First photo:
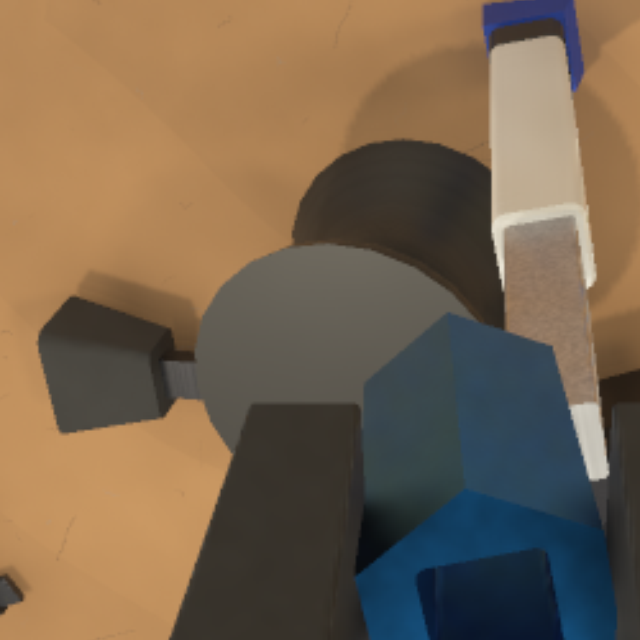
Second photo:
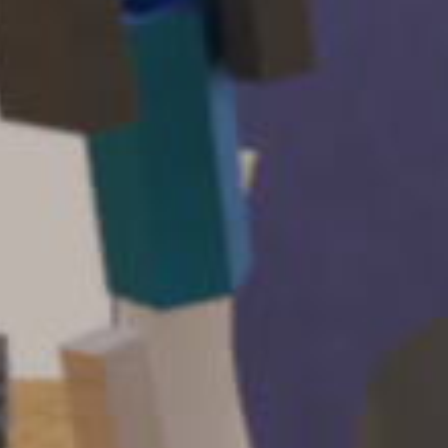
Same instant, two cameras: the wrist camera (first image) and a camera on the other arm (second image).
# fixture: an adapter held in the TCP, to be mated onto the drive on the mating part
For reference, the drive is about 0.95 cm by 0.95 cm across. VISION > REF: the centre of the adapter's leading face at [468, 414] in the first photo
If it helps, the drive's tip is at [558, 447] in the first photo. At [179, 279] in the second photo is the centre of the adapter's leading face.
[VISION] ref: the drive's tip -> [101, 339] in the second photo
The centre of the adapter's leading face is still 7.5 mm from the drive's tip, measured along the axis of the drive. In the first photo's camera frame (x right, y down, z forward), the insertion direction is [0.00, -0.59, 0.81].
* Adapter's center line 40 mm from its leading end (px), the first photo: [491, 608]
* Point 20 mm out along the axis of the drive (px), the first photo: [567, 559]
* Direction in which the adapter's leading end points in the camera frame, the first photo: [-0.05, -0.45, 0.89]
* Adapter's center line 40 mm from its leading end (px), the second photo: [144, 9]
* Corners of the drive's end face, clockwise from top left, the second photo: [55, 346], [104, 325], [147, 332], [98, 354]
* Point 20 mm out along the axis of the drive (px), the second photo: [76, 205]
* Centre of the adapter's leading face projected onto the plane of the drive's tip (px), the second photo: [188, 330]
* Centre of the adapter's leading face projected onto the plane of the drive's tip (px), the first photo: [468, 375]

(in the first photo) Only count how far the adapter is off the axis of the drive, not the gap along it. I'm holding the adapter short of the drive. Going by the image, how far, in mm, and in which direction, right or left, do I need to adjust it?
9.1 mm, right

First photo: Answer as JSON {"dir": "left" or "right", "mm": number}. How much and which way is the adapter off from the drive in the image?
{"dir": "left", "mm": 9.1}

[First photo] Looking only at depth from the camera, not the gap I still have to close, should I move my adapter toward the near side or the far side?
Toward the far side.

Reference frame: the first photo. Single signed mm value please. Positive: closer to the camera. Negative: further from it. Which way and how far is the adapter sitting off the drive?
8.9

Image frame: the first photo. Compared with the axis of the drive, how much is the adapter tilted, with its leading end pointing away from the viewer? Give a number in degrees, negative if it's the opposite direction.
9

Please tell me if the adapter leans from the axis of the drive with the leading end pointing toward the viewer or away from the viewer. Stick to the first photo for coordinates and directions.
Away

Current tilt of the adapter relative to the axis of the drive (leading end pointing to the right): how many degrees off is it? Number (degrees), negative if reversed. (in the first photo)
-3

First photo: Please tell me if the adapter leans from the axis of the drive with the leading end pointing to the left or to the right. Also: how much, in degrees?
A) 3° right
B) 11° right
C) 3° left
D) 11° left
C

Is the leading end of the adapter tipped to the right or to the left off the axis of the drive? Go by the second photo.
Left

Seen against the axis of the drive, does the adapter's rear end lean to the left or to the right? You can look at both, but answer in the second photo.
Right
